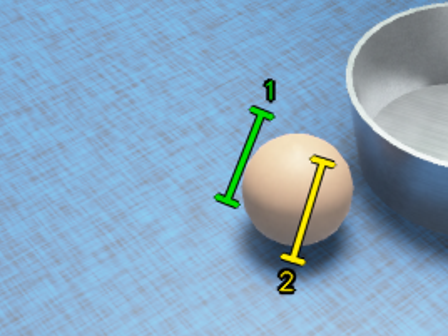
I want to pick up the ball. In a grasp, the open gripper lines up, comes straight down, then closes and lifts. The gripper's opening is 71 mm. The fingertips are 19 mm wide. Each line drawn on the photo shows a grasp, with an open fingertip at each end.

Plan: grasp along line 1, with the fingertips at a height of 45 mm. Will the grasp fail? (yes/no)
yes
